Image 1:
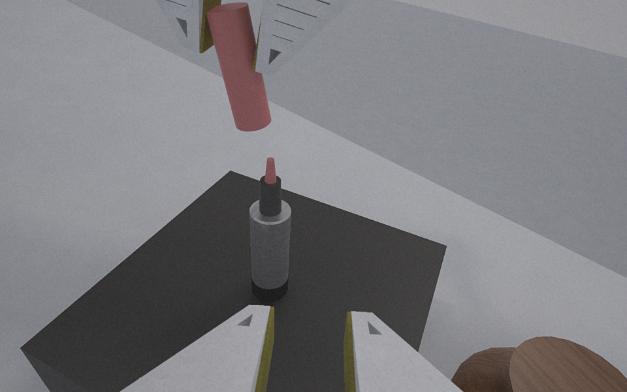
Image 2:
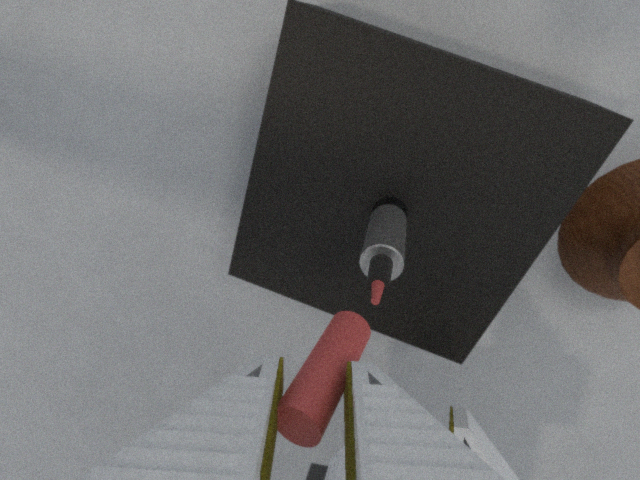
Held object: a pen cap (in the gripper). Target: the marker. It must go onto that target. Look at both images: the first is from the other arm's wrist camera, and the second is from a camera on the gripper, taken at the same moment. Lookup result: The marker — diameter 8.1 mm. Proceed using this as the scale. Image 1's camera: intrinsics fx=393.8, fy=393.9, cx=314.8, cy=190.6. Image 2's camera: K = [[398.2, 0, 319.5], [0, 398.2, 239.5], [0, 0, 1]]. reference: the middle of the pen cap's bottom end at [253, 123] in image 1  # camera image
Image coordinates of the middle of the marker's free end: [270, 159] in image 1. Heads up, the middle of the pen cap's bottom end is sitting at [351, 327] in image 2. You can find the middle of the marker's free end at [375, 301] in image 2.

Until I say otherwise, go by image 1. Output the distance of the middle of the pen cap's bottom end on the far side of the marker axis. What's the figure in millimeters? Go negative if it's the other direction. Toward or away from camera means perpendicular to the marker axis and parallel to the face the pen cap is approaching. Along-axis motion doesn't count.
+1.0
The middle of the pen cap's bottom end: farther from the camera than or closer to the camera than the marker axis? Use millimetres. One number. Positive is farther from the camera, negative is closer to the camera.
+1.0
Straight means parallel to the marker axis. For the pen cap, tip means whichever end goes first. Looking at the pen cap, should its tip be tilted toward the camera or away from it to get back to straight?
away
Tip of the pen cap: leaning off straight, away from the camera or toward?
Toward
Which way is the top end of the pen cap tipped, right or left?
It's tipped left.
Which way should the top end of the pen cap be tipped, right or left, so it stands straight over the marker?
It should be tipped right.
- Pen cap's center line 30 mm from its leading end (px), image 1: [230, 21]
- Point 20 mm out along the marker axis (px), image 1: [270, 102]
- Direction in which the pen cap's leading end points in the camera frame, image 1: [0.12, 0.81, 0.58]
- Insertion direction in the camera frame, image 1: [-0.07, 0.79, 0.61]
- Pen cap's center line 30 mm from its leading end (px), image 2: [303, 414]
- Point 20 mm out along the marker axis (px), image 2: [367, 348]
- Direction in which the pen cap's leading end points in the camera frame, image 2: [0.40, -0.43, 0.81]
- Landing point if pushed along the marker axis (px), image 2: [357, 300]
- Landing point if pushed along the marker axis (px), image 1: [254, 157]
